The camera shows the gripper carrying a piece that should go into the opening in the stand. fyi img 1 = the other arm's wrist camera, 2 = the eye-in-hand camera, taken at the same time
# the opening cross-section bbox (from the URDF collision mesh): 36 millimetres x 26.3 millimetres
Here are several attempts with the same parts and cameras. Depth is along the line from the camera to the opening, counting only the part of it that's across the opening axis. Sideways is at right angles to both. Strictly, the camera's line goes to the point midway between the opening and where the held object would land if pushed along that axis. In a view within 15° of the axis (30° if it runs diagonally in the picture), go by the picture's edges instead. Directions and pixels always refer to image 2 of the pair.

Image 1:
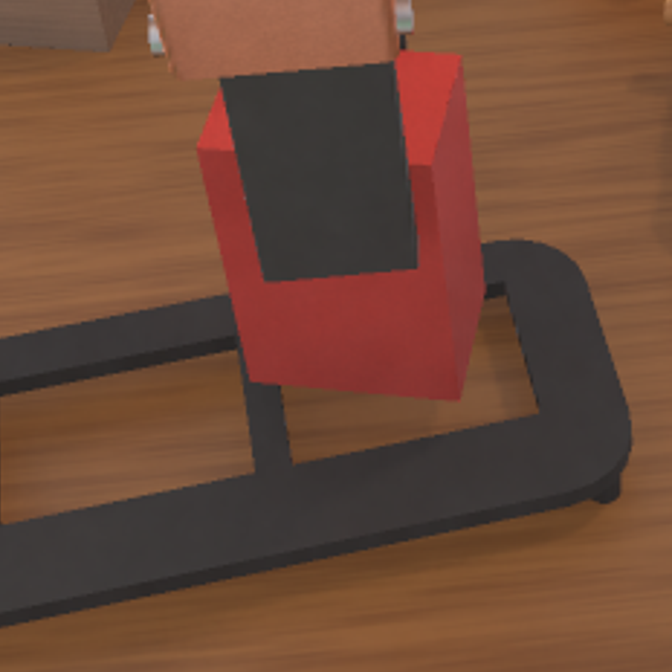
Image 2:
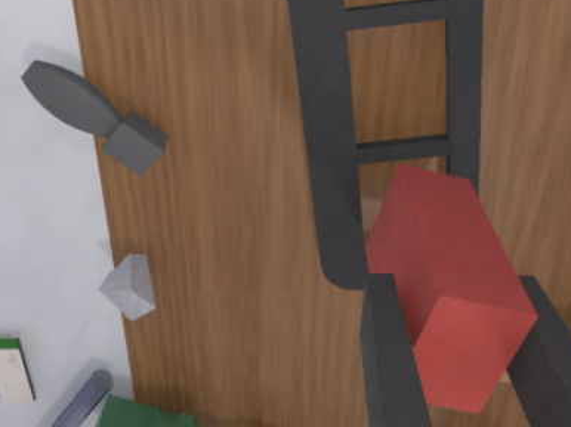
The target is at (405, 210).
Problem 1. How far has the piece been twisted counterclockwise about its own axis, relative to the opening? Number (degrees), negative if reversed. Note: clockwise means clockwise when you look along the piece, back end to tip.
-21
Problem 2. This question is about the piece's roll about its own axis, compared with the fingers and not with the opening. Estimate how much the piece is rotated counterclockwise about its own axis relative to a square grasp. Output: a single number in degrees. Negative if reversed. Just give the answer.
-13
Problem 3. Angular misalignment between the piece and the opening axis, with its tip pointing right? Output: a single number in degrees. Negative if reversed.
1

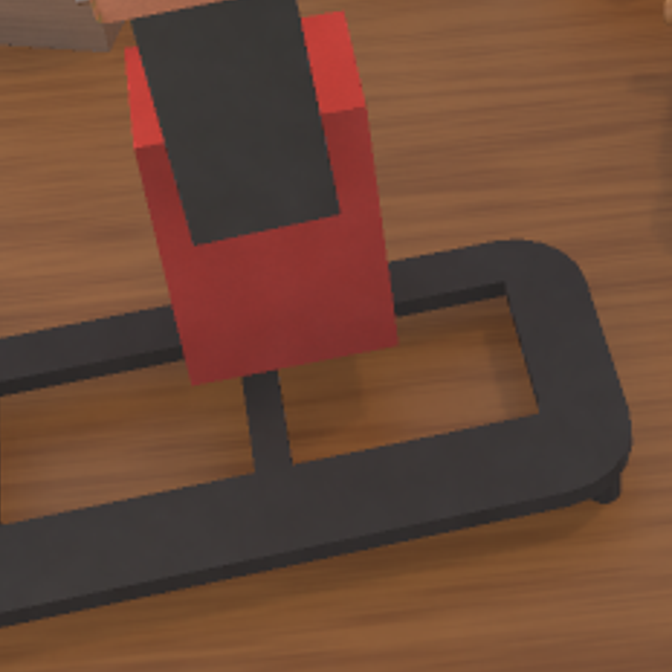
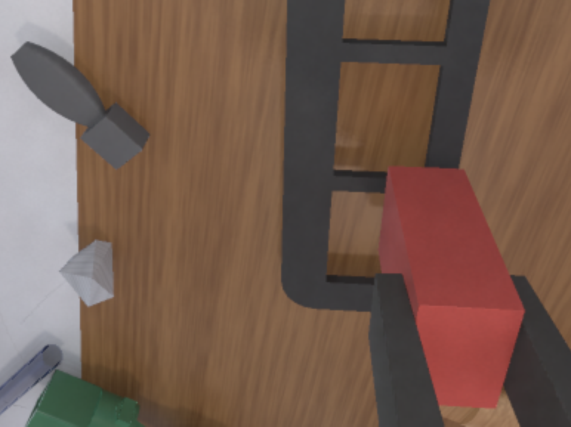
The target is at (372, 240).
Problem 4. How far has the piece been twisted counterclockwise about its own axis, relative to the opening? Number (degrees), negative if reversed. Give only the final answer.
0
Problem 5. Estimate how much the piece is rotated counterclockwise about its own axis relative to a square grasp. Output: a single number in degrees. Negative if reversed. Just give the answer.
0
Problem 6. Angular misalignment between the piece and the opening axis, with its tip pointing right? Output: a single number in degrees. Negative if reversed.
0

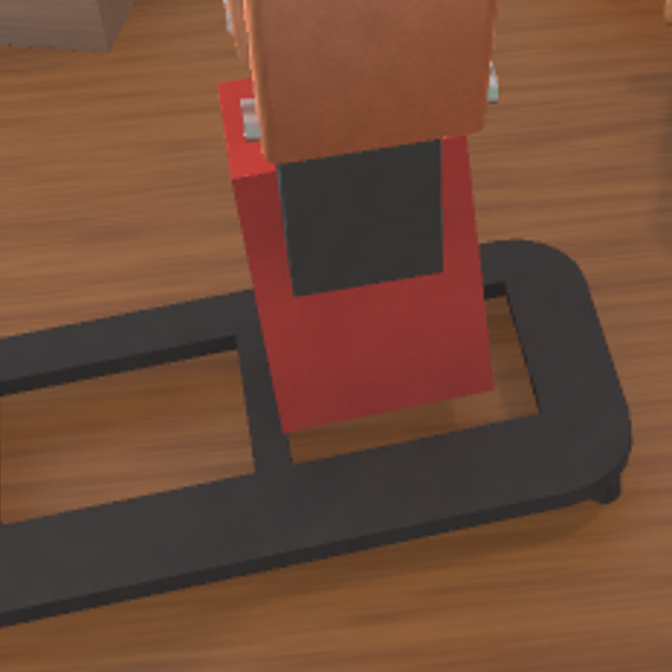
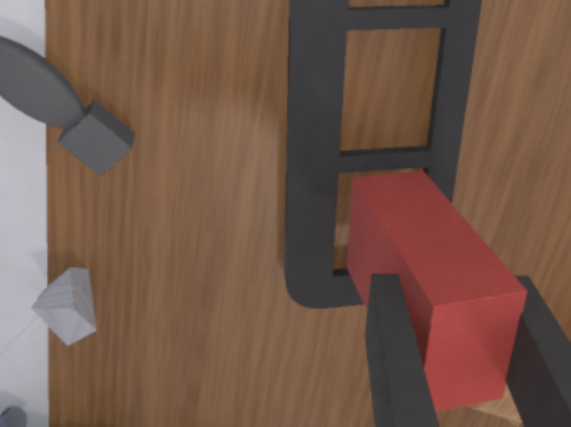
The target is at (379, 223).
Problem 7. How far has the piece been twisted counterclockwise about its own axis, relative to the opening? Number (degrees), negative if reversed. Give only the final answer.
0
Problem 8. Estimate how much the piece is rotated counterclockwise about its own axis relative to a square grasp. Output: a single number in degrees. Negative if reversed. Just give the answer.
0
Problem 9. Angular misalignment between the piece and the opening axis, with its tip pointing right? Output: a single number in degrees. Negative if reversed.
-3

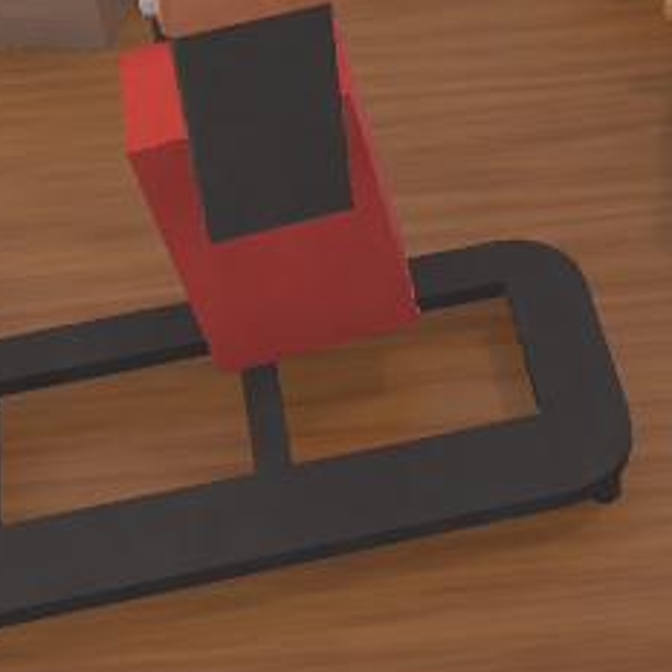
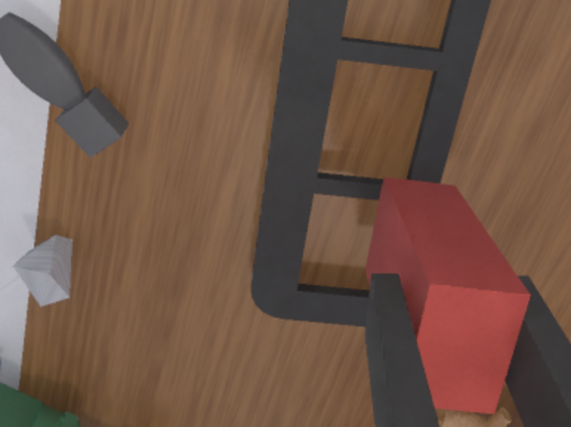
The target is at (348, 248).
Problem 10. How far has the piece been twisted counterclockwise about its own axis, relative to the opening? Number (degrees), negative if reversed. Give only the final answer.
-1
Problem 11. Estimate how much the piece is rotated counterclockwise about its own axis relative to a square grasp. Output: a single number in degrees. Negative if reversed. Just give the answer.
-7
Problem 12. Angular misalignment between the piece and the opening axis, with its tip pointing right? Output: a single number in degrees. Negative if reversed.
-2

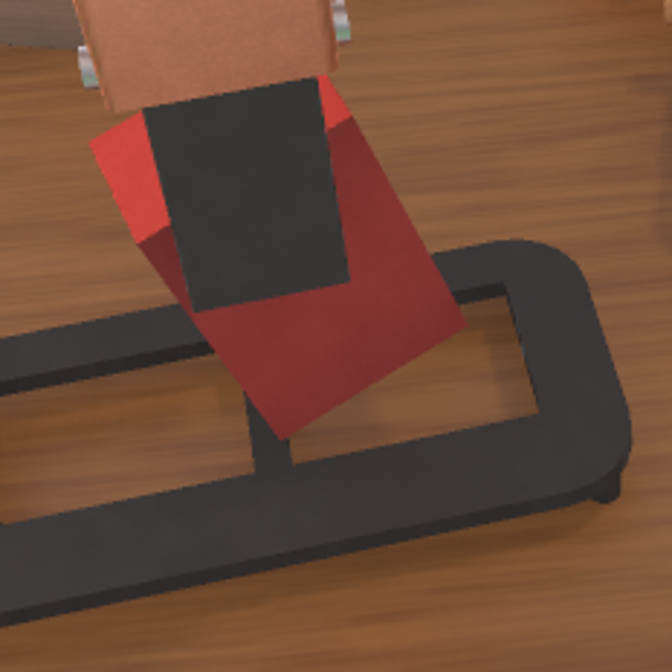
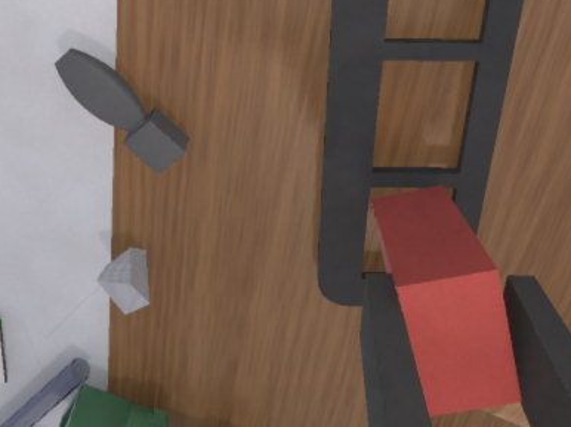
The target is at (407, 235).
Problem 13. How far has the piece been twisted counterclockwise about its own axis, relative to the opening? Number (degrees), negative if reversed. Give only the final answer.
14
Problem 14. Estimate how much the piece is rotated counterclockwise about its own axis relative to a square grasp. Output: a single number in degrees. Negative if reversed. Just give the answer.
14

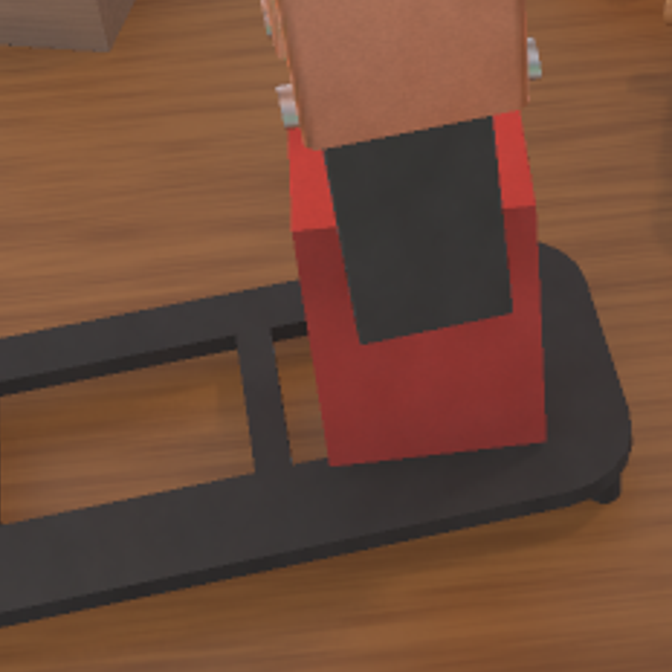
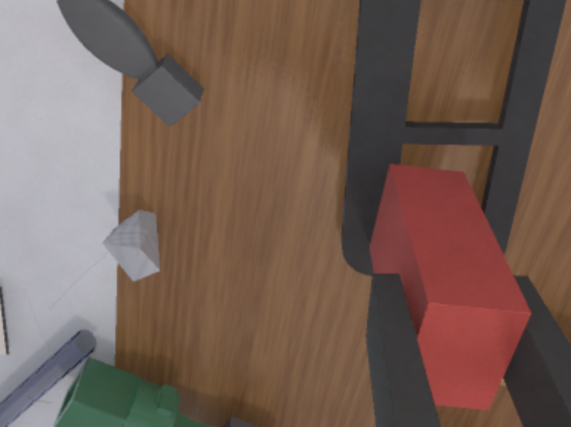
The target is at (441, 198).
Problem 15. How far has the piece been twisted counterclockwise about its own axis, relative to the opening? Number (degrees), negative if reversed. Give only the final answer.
-6
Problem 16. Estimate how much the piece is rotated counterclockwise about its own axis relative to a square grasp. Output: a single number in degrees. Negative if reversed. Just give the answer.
-6
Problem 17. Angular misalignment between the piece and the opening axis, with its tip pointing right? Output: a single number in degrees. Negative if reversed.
1
